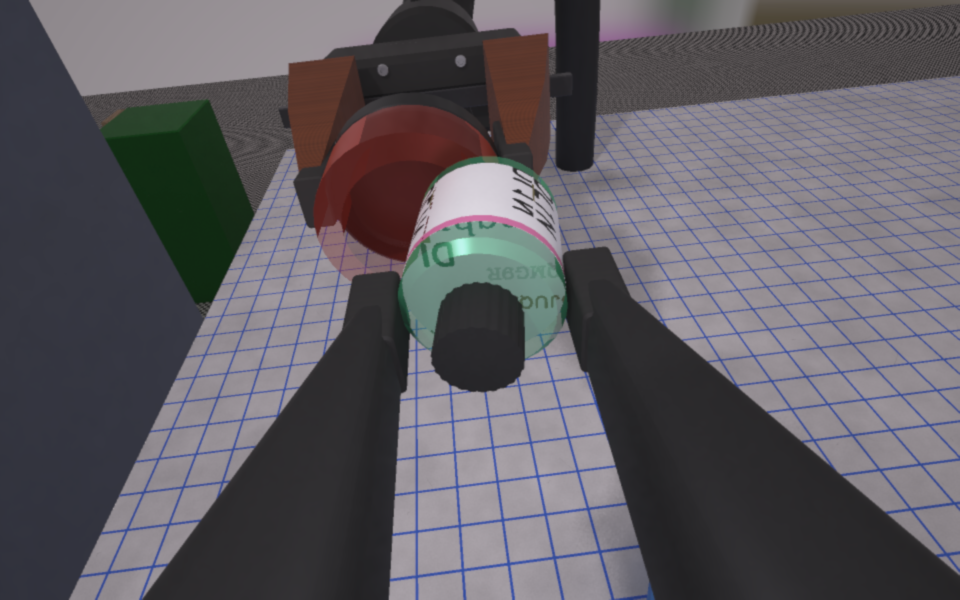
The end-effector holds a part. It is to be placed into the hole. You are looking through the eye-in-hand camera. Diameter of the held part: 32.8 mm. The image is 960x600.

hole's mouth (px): (414, 227)
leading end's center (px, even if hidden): (489, 216)
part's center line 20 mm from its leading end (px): (485, 264)
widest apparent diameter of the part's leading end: 118 px
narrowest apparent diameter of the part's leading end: 102 px
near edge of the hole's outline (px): (407, 160)
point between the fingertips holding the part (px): (483, 288)
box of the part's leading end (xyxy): [430, 160, 548, 263]
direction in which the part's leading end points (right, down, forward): [0.05, -0.65, 0.76]
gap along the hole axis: 3.4 mm
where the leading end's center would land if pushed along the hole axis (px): (488, 209)
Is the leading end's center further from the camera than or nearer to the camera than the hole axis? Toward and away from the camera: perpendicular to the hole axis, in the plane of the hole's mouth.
nearer
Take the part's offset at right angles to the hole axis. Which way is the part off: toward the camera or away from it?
Toward the camera, 4.6 mm.
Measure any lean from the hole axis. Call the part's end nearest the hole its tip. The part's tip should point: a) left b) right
a
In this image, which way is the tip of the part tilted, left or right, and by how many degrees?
Right, 7 degrees
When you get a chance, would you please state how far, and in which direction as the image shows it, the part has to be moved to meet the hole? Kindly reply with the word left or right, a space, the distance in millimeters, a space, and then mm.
left 18.7 mm
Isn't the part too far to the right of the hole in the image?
Yes
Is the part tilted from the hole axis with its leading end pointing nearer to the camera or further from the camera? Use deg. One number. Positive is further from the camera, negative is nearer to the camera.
0
